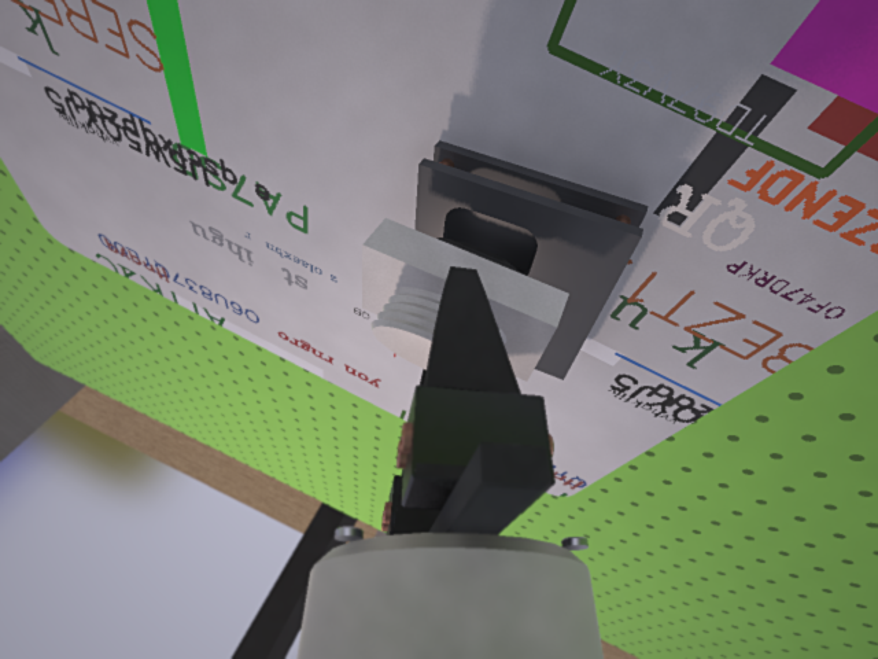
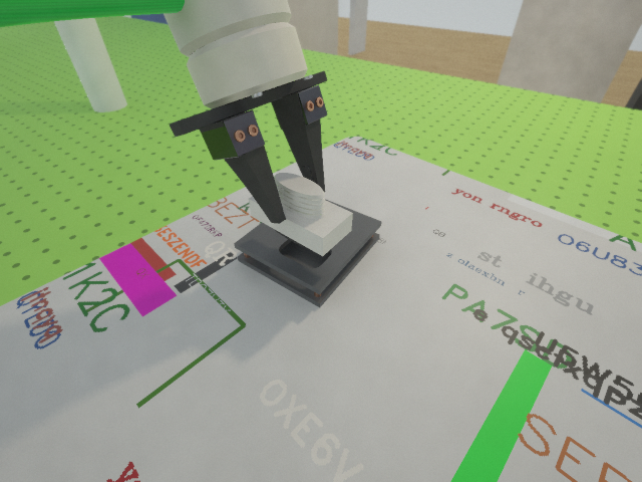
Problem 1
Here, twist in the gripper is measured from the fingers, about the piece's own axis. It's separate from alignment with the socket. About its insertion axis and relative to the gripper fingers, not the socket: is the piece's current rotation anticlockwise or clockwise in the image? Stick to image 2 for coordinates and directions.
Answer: anticlockwise
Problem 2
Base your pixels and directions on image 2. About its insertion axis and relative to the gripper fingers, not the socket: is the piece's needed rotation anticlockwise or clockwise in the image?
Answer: clockwise
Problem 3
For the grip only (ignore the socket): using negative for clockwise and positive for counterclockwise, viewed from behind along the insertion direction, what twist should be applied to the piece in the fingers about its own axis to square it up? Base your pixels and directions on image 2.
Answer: -2°
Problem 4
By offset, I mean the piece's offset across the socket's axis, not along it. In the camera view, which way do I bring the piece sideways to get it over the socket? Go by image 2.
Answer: To the right
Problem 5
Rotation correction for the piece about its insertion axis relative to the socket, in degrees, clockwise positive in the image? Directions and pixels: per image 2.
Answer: -3
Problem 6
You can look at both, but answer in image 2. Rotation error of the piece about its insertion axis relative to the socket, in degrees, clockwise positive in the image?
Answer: +3
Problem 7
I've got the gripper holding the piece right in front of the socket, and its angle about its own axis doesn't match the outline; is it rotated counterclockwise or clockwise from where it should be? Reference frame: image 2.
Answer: It's rotated 3° clockwise from where it should be.
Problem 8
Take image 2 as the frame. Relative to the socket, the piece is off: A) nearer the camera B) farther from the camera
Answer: A
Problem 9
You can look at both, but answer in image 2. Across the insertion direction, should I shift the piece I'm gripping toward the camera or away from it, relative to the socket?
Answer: I should shift it away from the camera.
